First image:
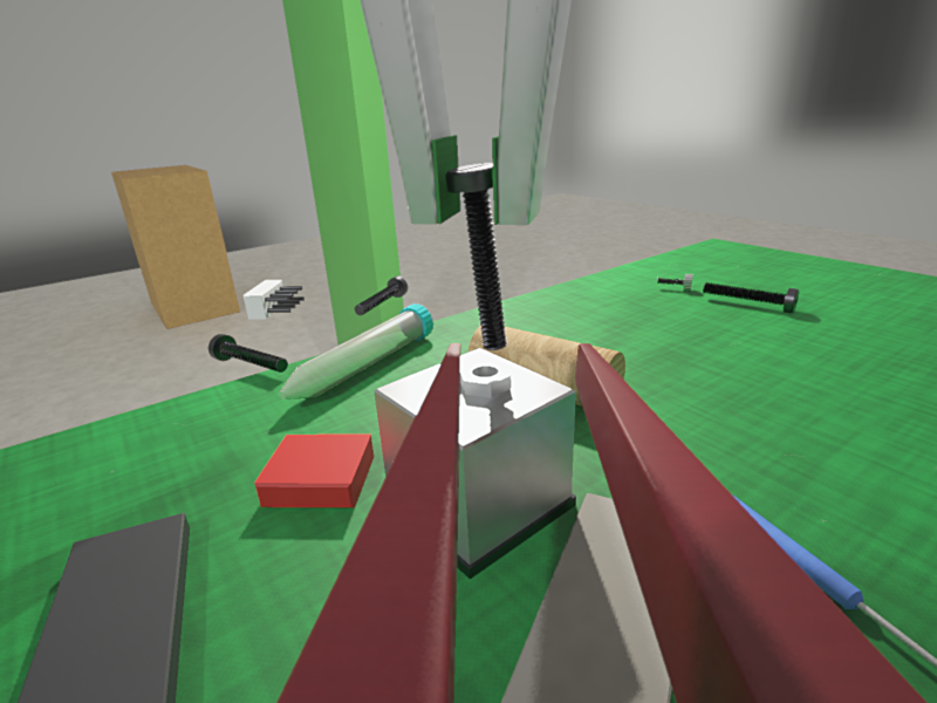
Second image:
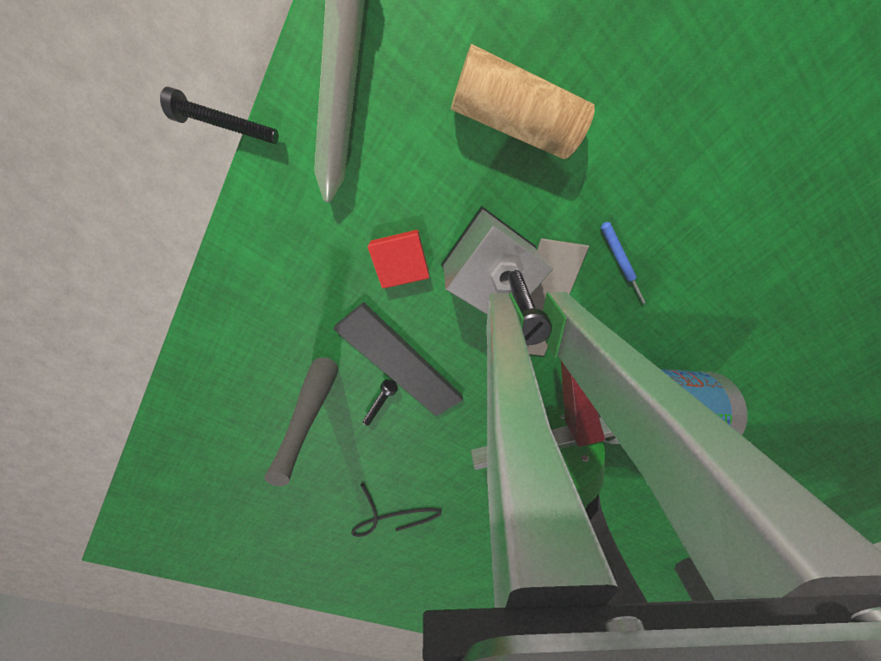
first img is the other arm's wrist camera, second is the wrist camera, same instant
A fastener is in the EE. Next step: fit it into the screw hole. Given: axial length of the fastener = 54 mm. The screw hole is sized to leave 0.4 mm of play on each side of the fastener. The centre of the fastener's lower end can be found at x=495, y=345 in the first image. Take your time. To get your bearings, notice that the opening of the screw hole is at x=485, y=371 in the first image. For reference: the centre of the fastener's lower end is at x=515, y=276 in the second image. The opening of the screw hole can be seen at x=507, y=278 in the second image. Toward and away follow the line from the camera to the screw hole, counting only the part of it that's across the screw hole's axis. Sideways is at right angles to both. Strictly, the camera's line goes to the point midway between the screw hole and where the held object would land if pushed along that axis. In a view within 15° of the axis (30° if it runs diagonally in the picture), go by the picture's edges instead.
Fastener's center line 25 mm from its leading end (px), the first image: x=485, y=269
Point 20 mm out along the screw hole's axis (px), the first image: x=482, y=311
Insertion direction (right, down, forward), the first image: [0.05, 0.91, 0.42]
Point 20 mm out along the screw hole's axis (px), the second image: x=514, y=293
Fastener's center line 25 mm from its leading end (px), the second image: x=522, y=297
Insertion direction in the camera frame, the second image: [-0.03, -0.55, 0.84]
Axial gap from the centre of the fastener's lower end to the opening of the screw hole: 7.3 mm
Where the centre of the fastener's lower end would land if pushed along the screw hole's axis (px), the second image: x=512, y=271
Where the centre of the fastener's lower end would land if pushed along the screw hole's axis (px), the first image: x=495, y=366

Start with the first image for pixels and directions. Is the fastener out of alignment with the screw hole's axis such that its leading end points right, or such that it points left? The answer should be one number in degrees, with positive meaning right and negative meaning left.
5

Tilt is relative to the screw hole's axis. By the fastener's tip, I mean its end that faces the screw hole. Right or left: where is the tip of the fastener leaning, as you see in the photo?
right

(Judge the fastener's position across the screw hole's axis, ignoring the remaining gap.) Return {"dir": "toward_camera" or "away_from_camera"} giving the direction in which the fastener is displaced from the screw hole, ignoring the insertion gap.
{"dir": "away_from_camera"}
